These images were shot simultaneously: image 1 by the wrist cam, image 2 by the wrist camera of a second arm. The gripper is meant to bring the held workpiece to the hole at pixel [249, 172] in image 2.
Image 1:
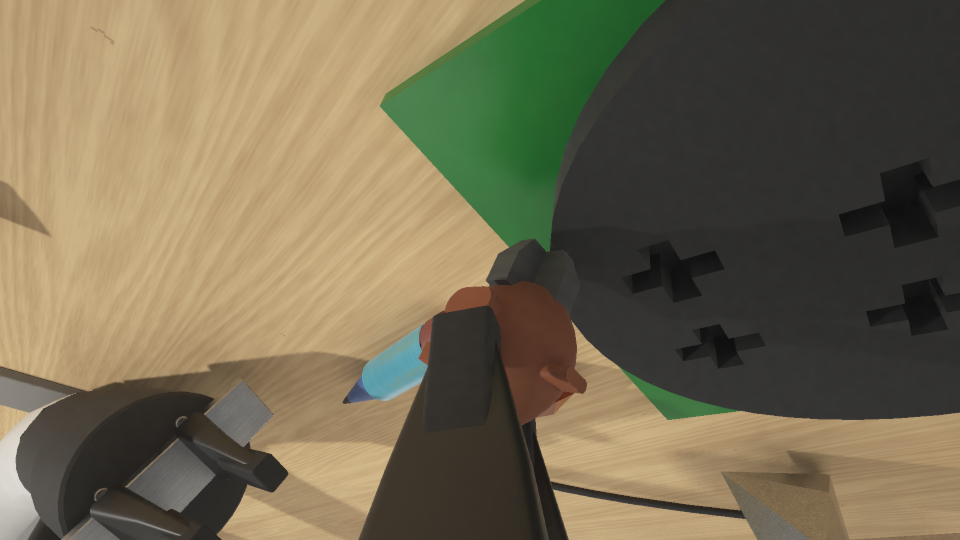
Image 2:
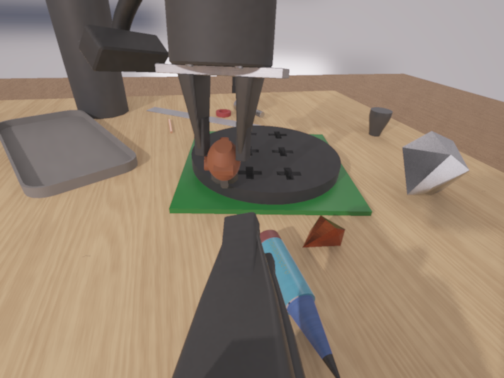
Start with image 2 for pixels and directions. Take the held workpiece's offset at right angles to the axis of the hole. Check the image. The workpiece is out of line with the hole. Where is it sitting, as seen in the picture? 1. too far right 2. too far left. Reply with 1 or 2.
2
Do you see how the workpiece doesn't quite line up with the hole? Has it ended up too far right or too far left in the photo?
It's ended up too far left.
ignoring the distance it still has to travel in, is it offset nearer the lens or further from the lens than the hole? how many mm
nearer the lens, 22 mm
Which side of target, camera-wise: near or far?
Near.
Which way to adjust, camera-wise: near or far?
Far.
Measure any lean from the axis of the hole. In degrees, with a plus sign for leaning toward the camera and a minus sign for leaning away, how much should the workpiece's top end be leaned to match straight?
-17°
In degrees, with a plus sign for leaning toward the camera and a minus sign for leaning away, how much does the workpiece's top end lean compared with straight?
+17°
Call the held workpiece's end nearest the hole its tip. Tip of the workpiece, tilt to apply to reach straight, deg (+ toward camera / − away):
17°
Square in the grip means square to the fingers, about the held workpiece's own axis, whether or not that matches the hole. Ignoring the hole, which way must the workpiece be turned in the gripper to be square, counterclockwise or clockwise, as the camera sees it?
It must be turned clockwise in the gripper.
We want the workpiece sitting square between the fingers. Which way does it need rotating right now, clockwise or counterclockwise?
It needs rotating clockwise, by 20°.
